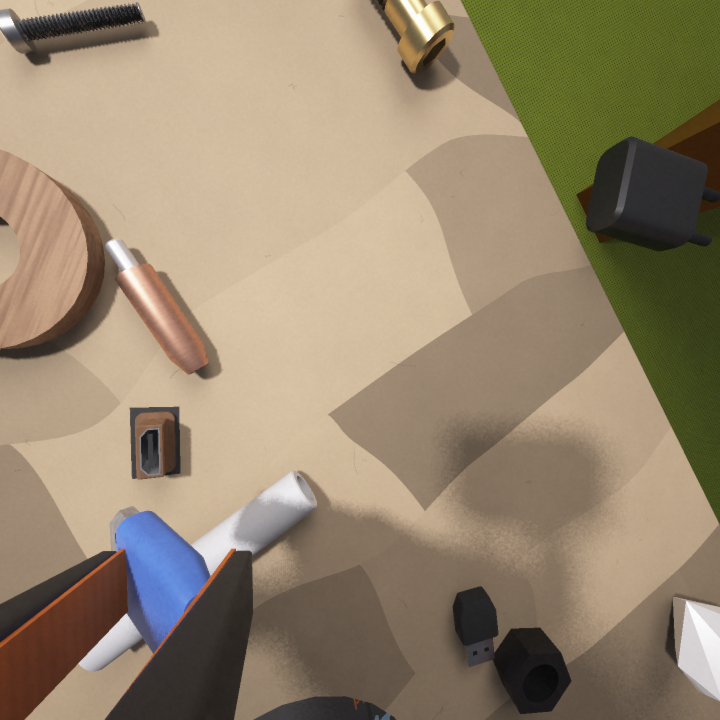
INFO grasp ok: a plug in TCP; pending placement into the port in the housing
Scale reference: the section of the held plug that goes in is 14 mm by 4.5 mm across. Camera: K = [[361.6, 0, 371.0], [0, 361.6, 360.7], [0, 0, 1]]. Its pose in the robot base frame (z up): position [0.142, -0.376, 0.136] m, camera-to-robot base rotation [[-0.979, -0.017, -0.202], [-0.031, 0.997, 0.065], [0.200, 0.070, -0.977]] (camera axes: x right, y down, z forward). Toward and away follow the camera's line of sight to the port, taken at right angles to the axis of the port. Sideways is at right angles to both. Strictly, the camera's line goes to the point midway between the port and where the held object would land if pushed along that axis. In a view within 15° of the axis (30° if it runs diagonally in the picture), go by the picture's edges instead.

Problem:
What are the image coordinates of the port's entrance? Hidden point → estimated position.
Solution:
(150, 452)
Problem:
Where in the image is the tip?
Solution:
(122, 539)
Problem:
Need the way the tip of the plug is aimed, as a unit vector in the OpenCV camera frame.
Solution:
[-0.78, -0.10, 0.62]
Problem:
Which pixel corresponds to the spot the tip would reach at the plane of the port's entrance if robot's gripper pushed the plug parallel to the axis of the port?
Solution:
(154, 475)
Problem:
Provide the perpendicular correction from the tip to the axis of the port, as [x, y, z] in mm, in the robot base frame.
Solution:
[1.0, -7.6, 0.2]
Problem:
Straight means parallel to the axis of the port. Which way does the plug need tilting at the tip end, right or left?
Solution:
Right
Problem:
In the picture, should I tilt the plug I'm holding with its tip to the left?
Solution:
No
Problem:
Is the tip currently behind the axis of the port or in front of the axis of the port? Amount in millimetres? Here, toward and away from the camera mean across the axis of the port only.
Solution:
Behind, 6 mm
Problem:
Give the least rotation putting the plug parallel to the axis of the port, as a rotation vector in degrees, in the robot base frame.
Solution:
[2, 29, 1]
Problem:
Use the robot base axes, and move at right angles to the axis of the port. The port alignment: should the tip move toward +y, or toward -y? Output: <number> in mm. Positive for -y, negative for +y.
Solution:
8
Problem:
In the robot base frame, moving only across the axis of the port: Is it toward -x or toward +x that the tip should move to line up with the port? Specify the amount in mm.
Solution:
+x, 1 mm
